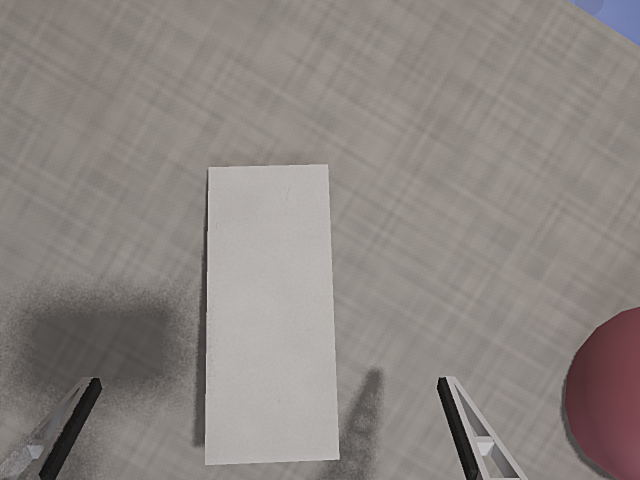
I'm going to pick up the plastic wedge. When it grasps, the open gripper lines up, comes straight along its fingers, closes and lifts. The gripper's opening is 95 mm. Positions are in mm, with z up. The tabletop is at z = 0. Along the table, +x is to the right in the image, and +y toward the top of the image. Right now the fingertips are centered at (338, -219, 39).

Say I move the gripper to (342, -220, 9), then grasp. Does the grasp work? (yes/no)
yes

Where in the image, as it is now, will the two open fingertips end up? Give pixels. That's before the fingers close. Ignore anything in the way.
(153, 351) and (423, 351)
